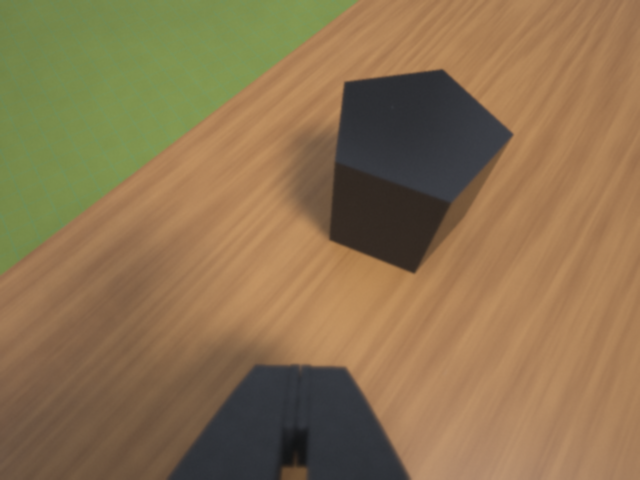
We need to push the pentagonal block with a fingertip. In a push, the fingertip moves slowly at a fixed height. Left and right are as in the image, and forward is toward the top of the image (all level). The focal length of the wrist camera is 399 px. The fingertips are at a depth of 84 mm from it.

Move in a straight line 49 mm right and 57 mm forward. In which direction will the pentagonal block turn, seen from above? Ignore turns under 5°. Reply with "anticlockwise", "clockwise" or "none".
anticlockwise

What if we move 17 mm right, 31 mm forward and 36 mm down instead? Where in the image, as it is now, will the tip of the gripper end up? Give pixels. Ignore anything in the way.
(357, 304)
